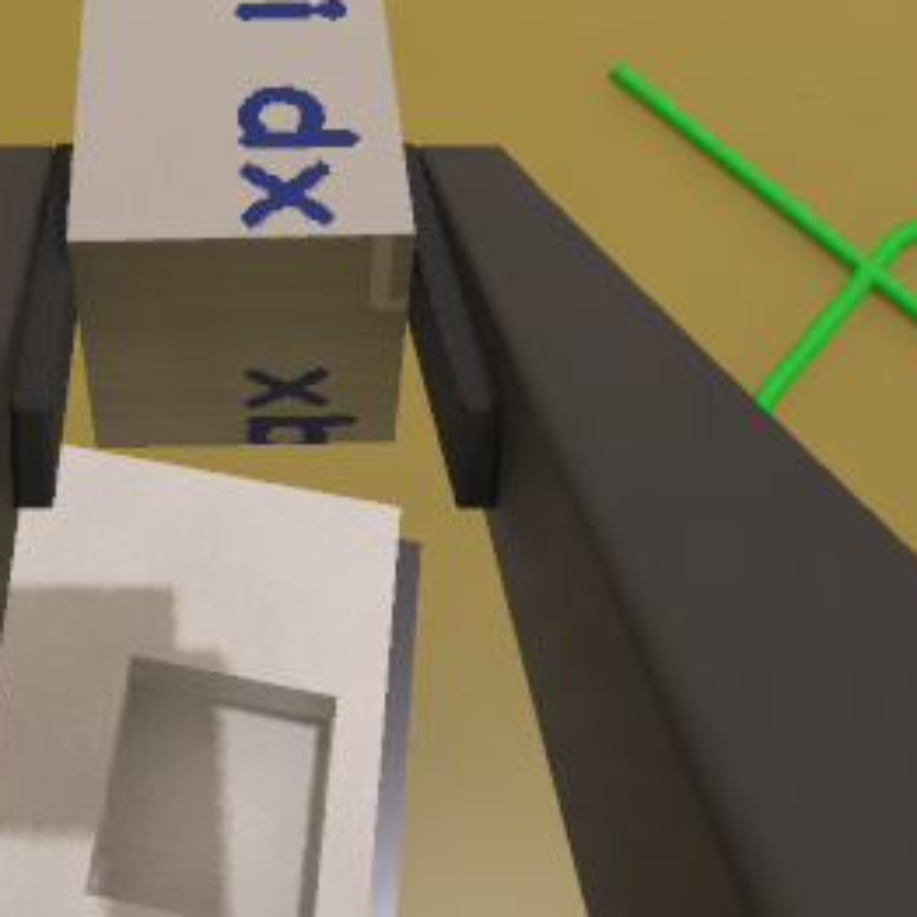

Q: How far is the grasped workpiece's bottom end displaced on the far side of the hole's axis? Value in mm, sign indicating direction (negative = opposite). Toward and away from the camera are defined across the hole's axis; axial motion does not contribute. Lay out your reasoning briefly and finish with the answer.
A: Bottom at [240, 315], hole at [216, 790]
Gap along the axis ≈ 73.3 mm
Pushed straight in, it lands at [208, 644]
Its miss has a component of 143.9 px away from the camera
Scale that way ≈ 9.53 px/mm
Offset = 143.9 / 9.53 = 15.1 mm
Answer: 15.1
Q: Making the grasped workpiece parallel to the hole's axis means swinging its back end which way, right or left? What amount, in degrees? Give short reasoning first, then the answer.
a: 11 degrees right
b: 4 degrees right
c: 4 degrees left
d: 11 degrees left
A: Bottom at [240, 315]
20 mm back along its center line: [237, 166]
If it were straight, that would be at [254, 176]
The difference has a component of 18.1 px left
At about 13.22 px/mm, that's 18.1 / 13.22 = 1.4 mm
Its back end leans asin(1.4 / 20) = 4° that way, so its bottom points right
Answer: b
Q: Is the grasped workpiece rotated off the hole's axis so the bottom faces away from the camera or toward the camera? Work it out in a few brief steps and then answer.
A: If it were straight, the grasped workpiece would be seen about 30° from end-on
It's seen about 33° from end-on
Its back end leans 33 - 30 = 3° away from the camera, so its bottom points toward the camera
Answer: toward
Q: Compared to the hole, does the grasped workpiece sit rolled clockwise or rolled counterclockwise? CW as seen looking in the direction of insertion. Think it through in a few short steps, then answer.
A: Across its bottom, its midline runs from [102, 318] to [379, 312]
Matched to the hole, that would run from [105, 297] to [380, 334]
So it's rolled about 10° counterclockwise
Answer: counterclockwise
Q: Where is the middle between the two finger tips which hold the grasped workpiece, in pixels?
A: [235, 182]
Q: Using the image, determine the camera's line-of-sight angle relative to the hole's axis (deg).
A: 16
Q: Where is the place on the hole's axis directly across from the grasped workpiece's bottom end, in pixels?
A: [253, 494]
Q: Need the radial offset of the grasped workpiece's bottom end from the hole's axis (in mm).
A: 15.3
